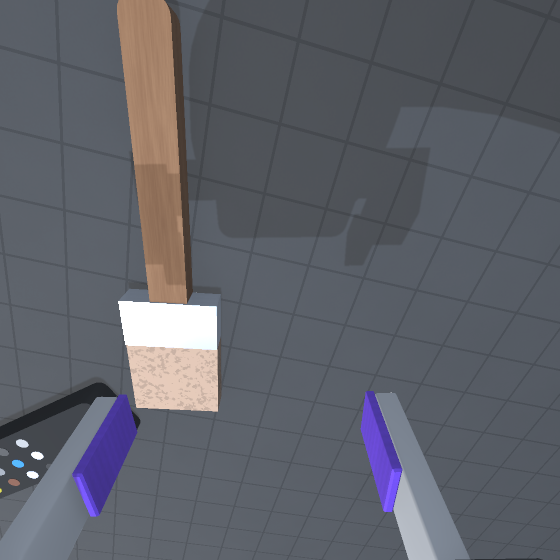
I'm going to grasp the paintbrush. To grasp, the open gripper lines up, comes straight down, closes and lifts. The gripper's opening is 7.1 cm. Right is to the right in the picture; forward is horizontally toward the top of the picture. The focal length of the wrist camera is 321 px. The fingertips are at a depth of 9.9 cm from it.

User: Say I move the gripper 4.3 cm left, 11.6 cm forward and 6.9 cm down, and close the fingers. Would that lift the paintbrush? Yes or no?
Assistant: Yes

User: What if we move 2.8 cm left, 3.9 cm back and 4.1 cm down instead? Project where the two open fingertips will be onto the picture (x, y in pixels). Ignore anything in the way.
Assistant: (124, 403) and (273, 401)

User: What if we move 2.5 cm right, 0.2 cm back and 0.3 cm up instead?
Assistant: (213, 425) and (448, 422)

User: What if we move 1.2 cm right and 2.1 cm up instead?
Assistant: (148, 479) and (431, 475)

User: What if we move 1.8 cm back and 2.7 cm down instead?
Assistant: (167, 392) and (342, 389)

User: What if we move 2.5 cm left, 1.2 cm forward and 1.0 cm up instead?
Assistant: (11, 412) and (281, 408)

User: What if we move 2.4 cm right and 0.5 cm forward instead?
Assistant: (209, 401) and (443, 398)

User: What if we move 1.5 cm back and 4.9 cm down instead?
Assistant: (181, 351) and (333, 349)
